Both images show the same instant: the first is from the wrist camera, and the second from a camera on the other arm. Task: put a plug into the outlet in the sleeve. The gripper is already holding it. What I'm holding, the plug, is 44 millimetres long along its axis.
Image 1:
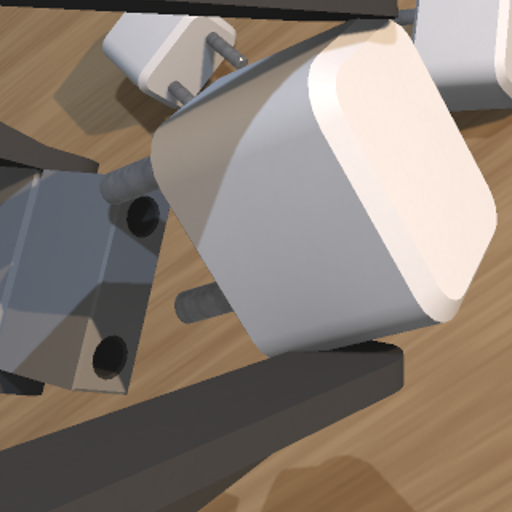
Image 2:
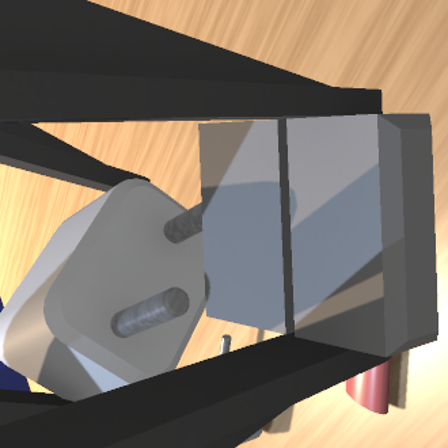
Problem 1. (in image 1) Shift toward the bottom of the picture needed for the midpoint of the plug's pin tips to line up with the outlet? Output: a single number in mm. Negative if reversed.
+5.0

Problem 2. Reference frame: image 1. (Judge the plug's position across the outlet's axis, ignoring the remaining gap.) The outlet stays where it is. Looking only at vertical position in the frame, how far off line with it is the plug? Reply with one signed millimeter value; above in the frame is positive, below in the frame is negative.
+5.0 mm

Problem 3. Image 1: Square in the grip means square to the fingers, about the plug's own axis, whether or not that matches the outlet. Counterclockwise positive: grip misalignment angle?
+23.4°

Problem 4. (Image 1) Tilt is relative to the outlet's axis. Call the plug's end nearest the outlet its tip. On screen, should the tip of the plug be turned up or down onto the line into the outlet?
up

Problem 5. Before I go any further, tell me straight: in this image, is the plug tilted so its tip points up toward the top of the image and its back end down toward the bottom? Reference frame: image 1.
No

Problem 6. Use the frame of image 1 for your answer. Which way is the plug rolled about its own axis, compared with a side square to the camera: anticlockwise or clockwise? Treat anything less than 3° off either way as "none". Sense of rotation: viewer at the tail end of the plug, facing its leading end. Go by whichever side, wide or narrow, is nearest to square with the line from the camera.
Anticlockwise

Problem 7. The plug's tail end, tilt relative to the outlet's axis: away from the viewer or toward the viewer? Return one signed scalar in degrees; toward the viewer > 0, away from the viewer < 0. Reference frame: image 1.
-0.5

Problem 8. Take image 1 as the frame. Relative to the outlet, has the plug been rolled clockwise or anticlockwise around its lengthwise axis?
Anticlockwise
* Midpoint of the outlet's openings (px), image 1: (127, 285)
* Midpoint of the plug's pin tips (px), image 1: (147, 250)
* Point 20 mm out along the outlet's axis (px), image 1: (232, 304)
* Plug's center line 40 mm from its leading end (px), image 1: (395, 165)
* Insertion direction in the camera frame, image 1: [-0.80, 0.00, 0.61]
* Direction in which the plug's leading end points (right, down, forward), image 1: [-0.81, 0.32, 0.50]
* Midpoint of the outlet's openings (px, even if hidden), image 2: (226, 217)
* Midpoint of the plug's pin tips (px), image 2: (204, 249)
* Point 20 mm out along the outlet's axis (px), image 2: (156, 211)
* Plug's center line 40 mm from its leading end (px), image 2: (90, 305)
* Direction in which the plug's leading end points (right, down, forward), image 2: [0.67, -0.34, -0.66]
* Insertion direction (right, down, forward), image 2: [0.72, -0.01, -0.69]
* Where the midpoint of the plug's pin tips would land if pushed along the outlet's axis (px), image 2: (220, 251)
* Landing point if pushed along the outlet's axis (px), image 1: (127, 247)
